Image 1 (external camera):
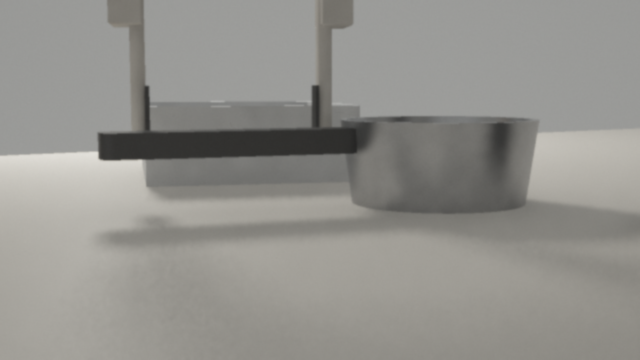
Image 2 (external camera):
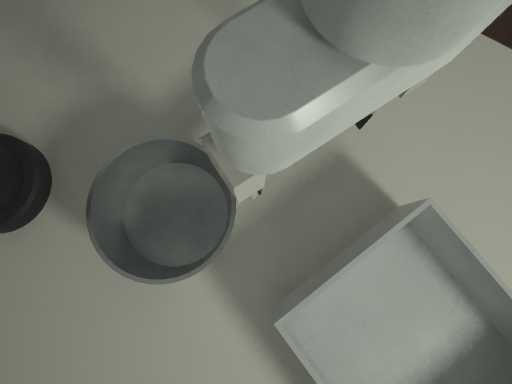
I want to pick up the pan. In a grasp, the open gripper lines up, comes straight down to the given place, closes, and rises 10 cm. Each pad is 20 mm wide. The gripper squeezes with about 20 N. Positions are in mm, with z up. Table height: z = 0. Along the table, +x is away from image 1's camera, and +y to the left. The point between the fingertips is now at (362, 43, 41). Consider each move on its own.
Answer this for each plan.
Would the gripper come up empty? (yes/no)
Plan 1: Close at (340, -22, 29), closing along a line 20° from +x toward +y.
no
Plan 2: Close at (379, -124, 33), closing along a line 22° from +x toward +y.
yes
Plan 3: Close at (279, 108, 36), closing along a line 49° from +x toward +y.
yes
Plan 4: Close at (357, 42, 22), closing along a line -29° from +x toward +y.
yes
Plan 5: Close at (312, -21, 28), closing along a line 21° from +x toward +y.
no
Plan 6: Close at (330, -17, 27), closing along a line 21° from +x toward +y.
no
